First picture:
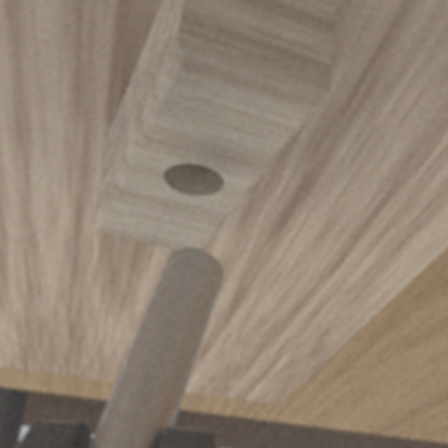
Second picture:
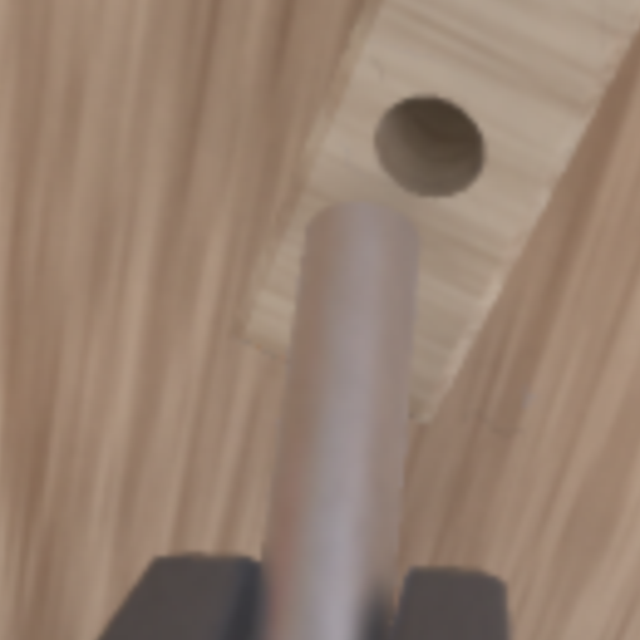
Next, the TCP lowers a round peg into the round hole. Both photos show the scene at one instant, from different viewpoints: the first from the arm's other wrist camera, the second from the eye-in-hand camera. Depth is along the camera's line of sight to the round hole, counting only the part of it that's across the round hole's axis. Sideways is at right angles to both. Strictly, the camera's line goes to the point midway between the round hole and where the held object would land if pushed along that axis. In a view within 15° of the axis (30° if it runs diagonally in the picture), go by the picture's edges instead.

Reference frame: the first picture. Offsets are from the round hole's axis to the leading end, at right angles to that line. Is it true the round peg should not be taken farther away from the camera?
No
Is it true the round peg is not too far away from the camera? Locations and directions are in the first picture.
Yes
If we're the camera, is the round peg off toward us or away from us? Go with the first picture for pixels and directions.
toward us
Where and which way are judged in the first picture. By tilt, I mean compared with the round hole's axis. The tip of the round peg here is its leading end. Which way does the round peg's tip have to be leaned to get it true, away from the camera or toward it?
Toward
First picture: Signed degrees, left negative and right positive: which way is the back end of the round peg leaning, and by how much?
-10.1°
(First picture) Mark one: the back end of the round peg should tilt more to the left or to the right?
right
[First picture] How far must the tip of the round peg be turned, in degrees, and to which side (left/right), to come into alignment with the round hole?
10.1 degrees, left
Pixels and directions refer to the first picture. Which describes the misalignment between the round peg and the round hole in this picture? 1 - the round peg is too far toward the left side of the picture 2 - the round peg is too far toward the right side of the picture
2
